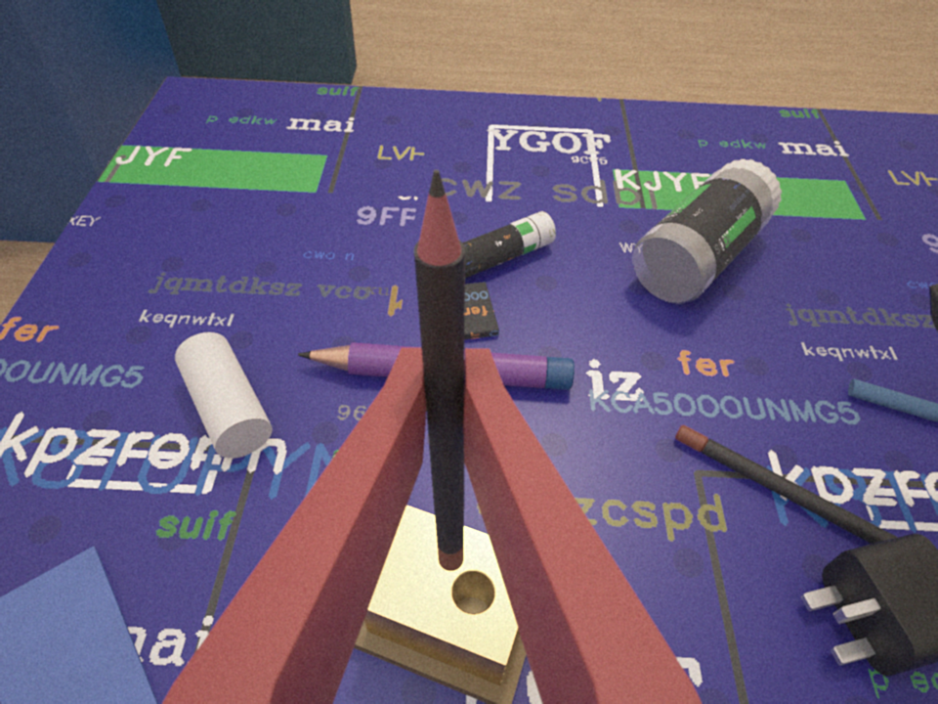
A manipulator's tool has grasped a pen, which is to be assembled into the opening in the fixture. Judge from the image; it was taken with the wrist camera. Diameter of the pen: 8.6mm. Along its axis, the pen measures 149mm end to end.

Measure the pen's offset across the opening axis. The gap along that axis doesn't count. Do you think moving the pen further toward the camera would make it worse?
Yes

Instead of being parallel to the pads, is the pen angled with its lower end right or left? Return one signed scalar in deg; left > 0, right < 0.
-1

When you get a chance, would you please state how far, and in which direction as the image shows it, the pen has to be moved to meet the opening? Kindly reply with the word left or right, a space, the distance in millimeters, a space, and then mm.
right 8 mm

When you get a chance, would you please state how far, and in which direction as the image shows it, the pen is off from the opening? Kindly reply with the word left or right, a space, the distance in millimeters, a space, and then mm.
left 8 mm

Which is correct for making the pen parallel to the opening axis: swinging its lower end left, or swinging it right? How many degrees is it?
left, 1°
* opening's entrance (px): (473, 591)
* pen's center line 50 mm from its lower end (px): (448, 487)
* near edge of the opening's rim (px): (472, 613)
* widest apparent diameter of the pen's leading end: 20 px
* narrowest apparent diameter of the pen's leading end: 19 px
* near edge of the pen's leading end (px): (450, 569)
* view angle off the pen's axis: 22°
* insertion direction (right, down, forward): [-0.03, 0.63, 0.77]
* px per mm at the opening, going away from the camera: 2.7
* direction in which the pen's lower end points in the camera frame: [-0.01, 0.63, 0.77]
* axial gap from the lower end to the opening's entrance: 39 mm
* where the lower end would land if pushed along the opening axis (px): (450, 600)
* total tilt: 1°
